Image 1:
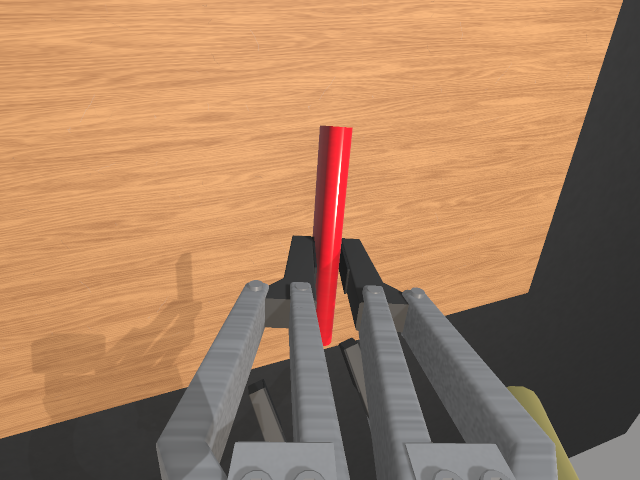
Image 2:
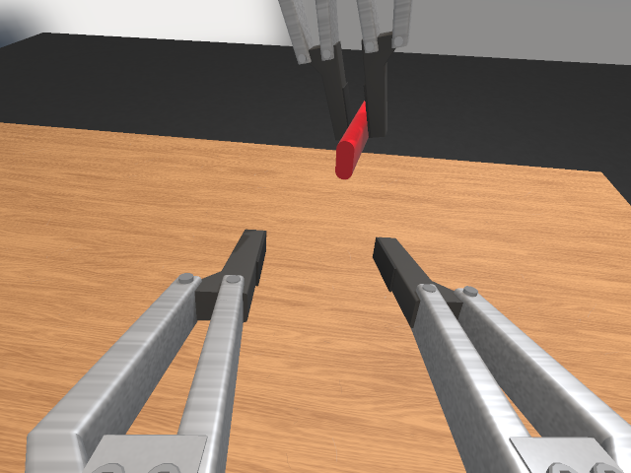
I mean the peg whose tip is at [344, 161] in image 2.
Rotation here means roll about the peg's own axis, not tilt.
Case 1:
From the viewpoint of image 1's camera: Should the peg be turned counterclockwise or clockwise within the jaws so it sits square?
clockwise

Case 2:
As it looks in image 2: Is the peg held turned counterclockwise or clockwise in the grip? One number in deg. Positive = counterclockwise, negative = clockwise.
-12

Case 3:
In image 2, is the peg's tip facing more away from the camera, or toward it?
toward

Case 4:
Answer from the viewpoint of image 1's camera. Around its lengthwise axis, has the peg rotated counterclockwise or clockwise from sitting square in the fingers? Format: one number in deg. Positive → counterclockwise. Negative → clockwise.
12
